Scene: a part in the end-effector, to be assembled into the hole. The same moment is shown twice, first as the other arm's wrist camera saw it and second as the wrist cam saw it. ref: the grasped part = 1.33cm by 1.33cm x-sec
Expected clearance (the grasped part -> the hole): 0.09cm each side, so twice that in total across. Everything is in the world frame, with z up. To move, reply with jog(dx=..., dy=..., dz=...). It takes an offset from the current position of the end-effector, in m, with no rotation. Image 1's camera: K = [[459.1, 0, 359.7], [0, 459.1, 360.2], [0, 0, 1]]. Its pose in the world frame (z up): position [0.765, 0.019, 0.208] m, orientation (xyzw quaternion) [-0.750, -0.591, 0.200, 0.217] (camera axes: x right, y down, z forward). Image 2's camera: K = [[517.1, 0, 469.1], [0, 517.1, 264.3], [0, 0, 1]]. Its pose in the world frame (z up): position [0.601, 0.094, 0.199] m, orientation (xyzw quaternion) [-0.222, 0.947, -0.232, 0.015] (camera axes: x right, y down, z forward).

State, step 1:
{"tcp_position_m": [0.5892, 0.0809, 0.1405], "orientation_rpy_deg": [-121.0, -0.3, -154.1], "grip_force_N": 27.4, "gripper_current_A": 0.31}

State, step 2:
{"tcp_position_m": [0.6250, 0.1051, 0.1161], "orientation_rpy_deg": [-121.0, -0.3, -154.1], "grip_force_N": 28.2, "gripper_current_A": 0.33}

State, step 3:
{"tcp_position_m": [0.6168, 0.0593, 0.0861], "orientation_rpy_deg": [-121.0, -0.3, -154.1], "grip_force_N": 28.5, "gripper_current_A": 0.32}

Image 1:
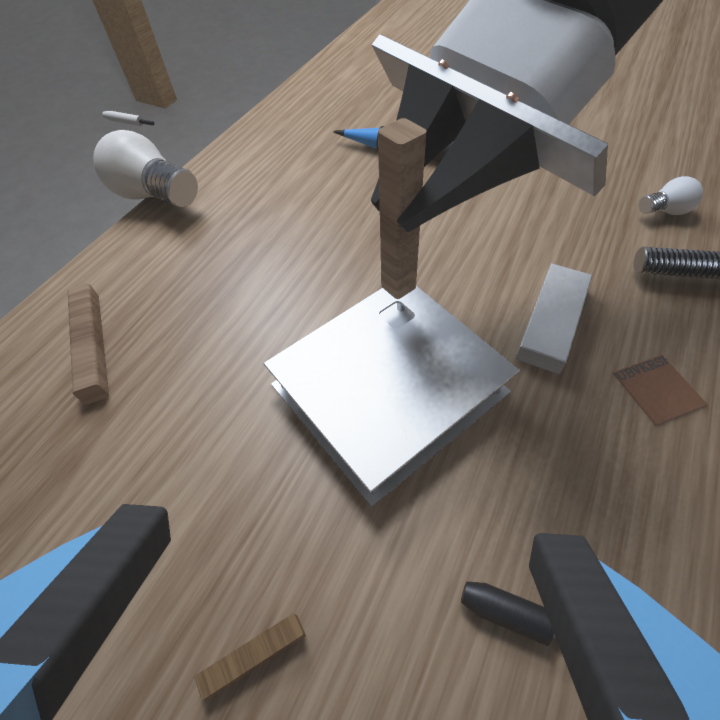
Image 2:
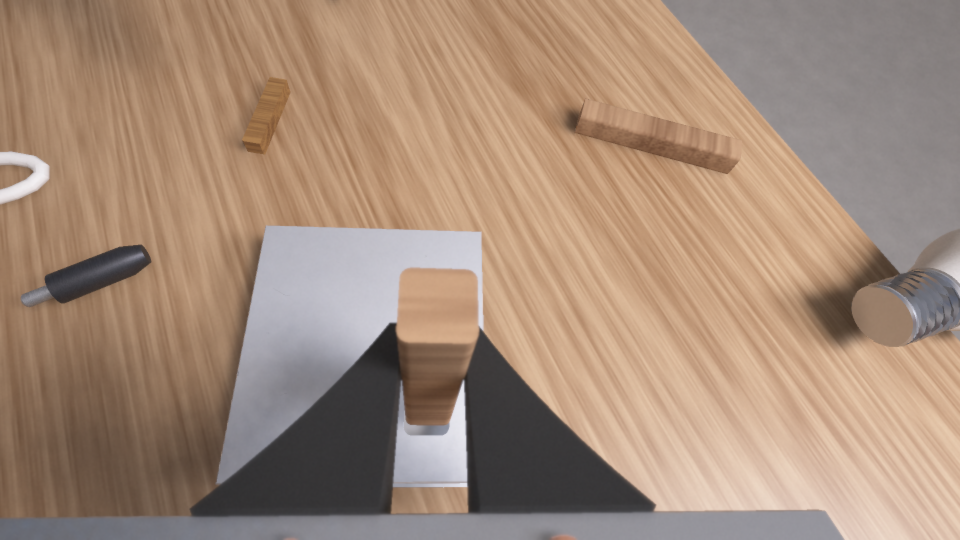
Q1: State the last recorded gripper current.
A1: 0.32 A

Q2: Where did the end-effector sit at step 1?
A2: [0.5892, 0.0809, 0.1405]

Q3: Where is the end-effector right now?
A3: [0.6168, 0.0593, 0.0861]

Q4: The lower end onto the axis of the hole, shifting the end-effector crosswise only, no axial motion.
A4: jog(dx=0.0008, dy=-0.0007, dz=0.0000)
